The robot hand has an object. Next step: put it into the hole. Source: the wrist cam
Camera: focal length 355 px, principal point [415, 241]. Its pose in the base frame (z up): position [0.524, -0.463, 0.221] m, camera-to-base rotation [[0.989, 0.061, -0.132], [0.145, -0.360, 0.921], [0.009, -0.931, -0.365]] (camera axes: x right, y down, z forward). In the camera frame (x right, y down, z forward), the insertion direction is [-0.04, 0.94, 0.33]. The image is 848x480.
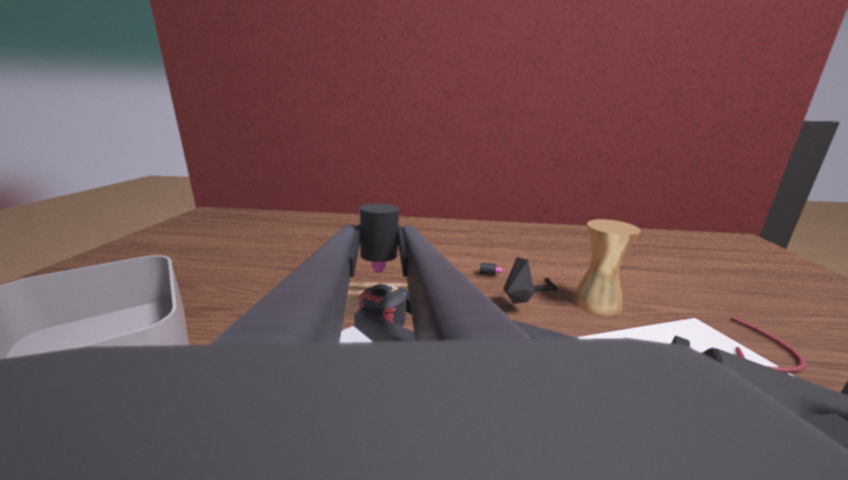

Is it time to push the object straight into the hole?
Yes. It's lined up and straight, so slide it straight in.
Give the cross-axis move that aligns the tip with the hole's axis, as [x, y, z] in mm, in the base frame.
[0.4, 0.1, 0.0]
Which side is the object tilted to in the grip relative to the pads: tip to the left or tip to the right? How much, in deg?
0°
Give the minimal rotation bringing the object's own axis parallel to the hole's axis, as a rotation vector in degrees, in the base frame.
[0, 0, 0]
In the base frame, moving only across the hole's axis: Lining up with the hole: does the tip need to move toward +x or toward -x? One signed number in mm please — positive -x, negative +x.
-0.4
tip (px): [378, 271]
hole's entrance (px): [379, 292]
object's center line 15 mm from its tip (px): [379, 240]
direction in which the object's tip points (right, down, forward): [-0.05, 0.95, 0.32]
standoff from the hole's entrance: 10.7 mm
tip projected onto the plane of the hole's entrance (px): [378, 292]
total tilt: 0°
